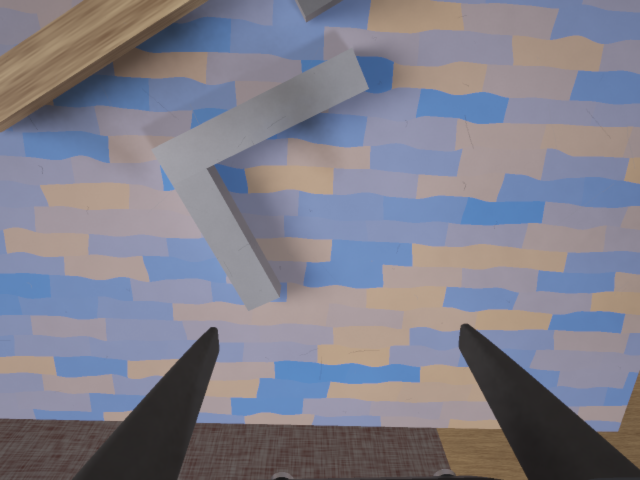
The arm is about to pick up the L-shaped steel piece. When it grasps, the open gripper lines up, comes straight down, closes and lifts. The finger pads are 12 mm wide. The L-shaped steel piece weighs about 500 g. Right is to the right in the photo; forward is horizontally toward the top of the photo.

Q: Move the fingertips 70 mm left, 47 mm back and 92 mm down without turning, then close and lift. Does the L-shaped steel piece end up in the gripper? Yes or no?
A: No
